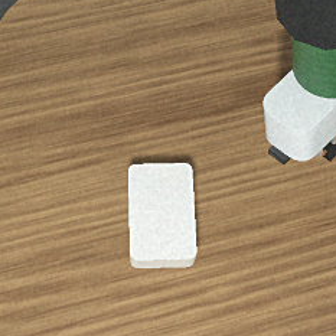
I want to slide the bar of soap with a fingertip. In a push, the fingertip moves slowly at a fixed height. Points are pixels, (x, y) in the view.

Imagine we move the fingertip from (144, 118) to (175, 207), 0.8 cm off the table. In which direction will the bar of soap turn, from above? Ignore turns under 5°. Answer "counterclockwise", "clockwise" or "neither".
clockwise

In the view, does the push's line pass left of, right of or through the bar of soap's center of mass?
Right of it

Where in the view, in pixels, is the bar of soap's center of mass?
(161, 215)

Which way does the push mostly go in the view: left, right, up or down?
down
